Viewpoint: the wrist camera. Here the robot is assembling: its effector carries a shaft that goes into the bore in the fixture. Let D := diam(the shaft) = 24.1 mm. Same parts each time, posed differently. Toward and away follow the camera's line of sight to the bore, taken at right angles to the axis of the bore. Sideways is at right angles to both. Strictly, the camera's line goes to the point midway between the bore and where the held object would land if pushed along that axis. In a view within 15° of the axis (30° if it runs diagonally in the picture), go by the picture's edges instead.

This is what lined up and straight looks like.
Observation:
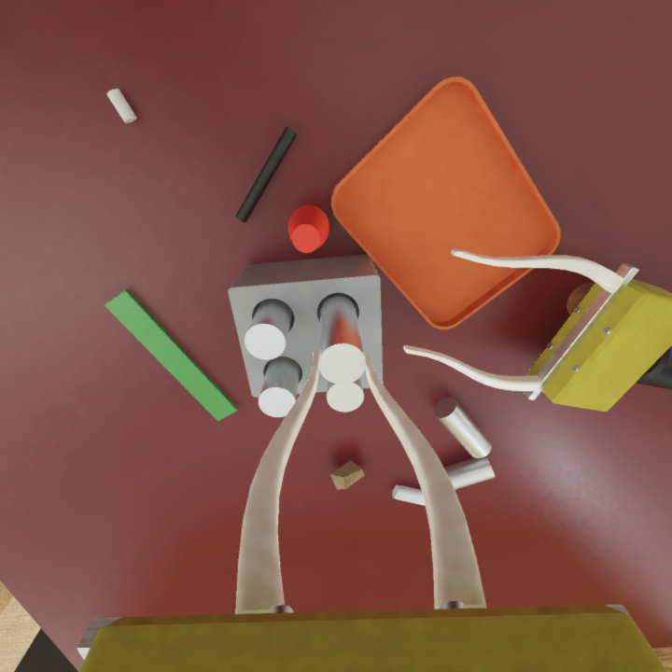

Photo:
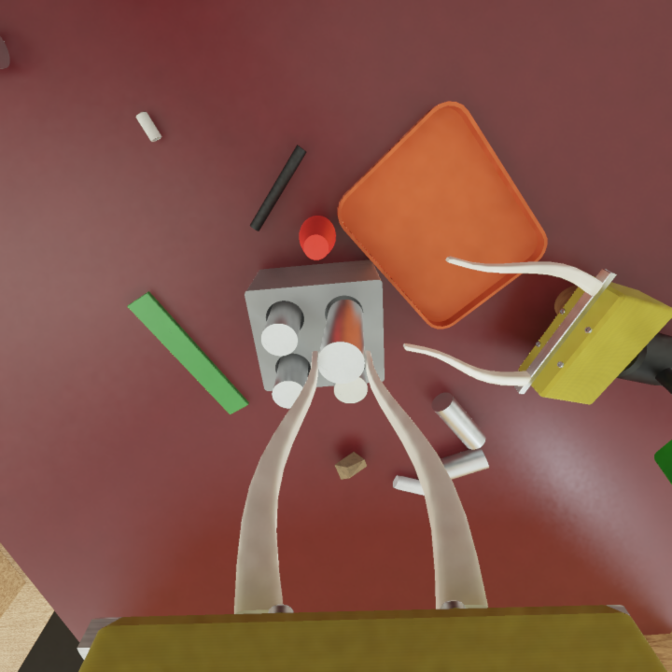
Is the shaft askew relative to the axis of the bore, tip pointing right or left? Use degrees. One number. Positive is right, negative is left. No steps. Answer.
4
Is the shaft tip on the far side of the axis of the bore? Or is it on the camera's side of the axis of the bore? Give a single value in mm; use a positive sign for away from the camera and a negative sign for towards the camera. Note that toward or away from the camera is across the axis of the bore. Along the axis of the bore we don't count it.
-8

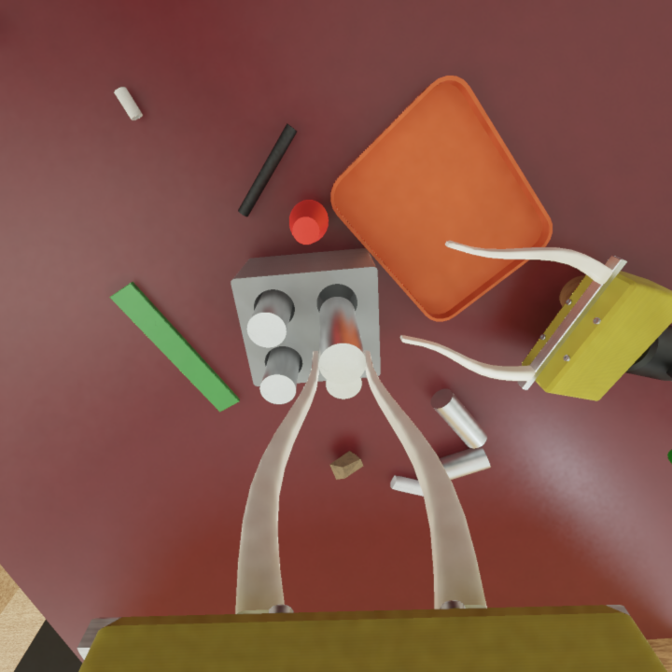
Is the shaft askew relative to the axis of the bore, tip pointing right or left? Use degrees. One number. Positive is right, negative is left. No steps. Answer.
-1
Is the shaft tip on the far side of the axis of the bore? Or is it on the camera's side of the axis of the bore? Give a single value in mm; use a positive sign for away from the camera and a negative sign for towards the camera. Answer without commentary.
3

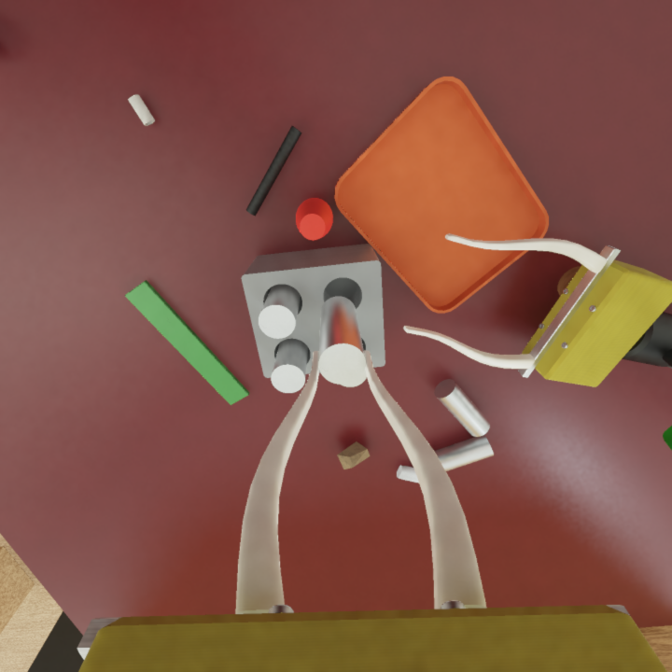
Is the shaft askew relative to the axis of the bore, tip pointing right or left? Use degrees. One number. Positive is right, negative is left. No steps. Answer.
0
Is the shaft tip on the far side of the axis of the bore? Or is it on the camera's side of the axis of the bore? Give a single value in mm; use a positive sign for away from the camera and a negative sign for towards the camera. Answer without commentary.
3

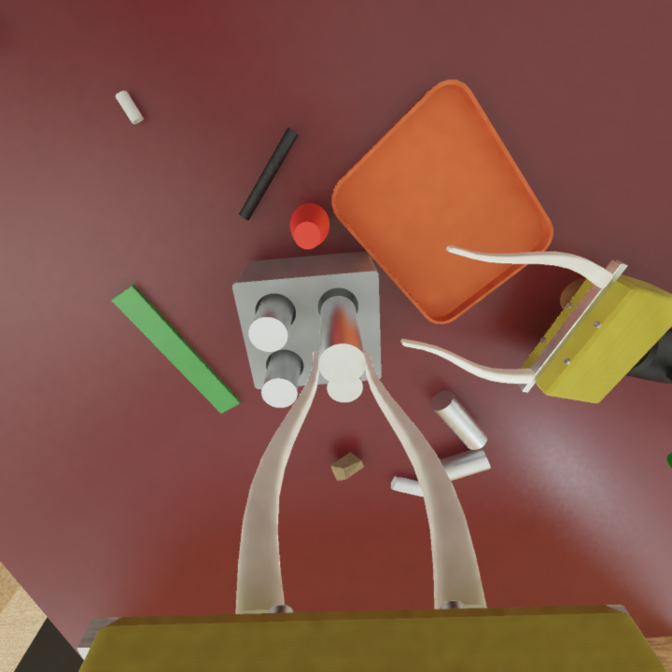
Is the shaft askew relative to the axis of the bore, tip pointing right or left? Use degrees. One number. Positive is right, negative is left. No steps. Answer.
0
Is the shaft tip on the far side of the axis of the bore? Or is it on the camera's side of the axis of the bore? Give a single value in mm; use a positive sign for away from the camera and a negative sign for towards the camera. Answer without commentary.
0

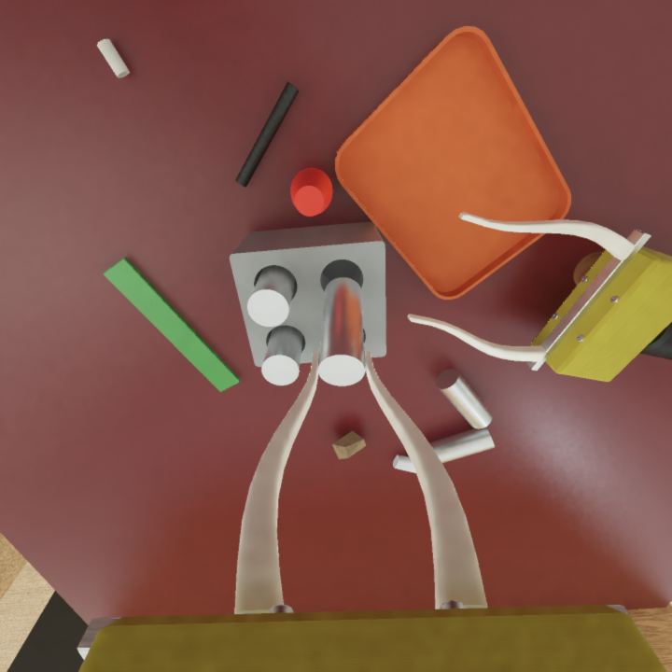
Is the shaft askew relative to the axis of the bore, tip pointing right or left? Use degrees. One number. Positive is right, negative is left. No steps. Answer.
4
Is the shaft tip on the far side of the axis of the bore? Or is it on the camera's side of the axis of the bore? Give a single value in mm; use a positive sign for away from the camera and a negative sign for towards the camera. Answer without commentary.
5

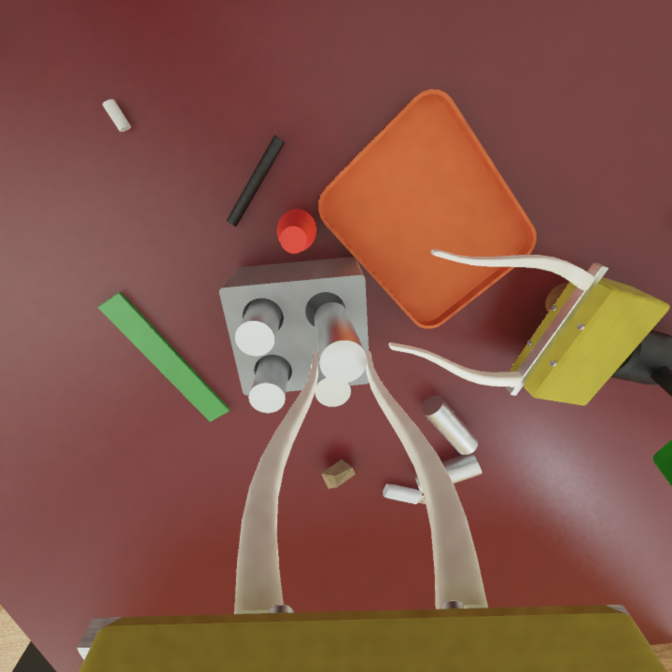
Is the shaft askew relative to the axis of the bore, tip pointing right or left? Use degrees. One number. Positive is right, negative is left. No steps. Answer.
-3
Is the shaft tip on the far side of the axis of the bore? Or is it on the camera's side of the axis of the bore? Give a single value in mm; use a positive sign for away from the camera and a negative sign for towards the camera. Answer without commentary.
2

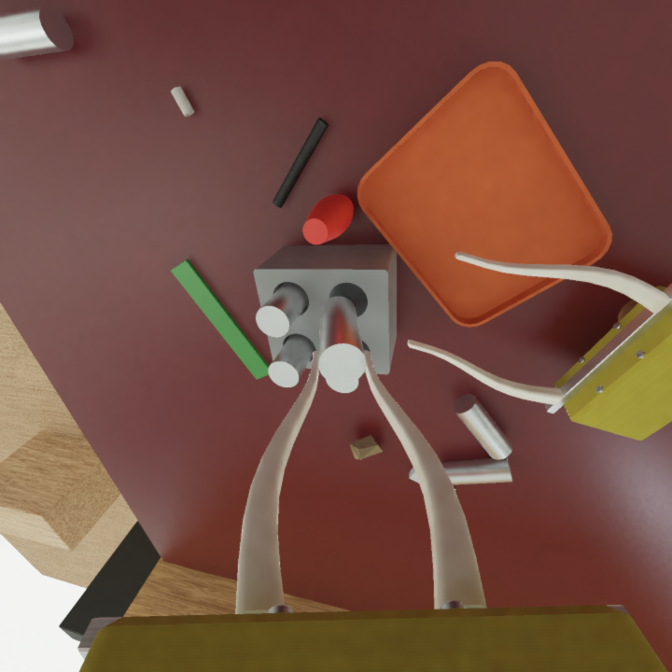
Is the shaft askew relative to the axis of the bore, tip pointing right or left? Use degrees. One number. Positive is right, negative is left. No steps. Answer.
-12
